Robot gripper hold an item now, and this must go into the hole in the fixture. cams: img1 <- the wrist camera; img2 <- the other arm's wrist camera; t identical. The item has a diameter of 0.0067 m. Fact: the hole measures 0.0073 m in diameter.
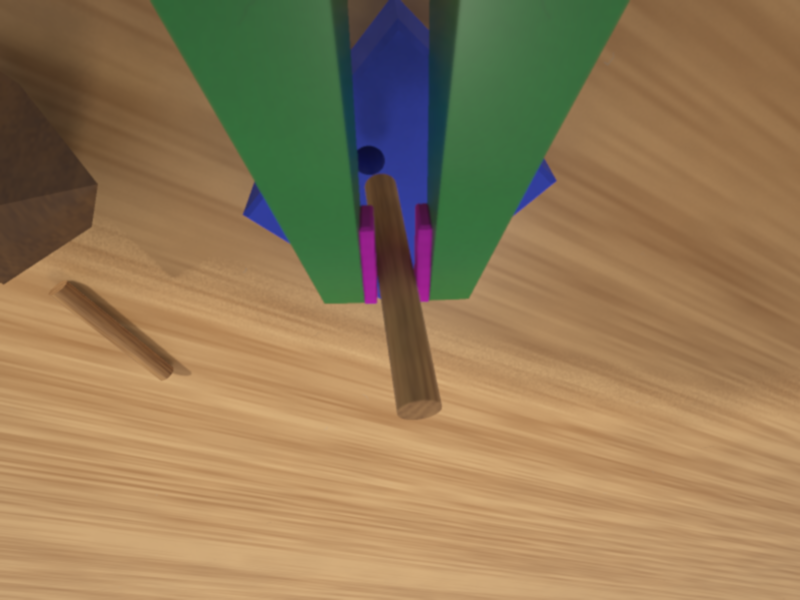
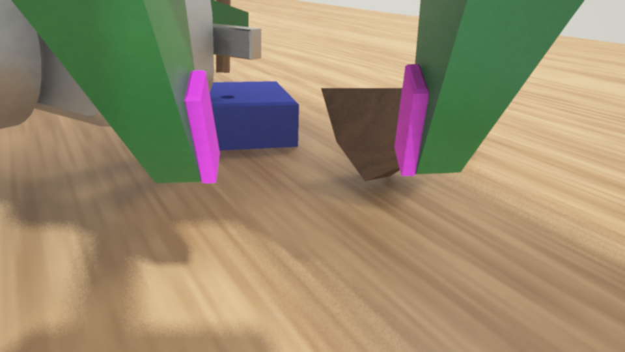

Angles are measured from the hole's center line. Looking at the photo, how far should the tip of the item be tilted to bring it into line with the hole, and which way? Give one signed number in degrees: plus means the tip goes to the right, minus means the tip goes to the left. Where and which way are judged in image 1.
6°
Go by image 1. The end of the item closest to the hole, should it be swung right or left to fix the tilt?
It should be swung right.
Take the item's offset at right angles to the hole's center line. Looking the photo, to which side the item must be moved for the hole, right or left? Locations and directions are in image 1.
Left
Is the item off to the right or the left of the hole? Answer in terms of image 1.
It's off to the right.
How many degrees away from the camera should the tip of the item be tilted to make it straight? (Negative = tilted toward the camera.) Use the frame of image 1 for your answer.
9°
